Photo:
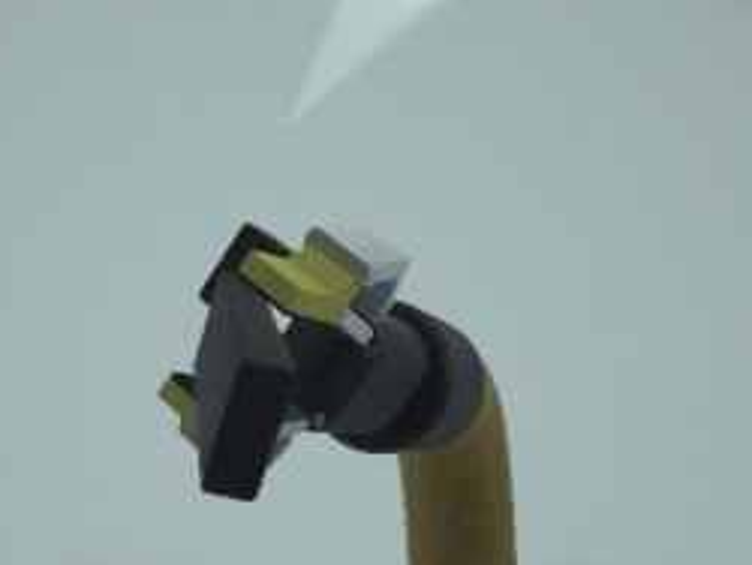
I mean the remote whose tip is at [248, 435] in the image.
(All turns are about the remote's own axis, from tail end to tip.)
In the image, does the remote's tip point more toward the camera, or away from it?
Toward
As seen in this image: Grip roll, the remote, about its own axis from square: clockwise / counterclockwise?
Counterclockwise
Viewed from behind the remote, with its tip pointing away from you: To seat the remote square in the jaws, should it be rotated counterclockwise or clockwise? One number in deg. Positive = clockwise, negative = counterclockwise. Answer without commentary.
-16
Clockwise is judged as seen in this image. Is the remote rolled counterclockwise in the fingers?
Yes
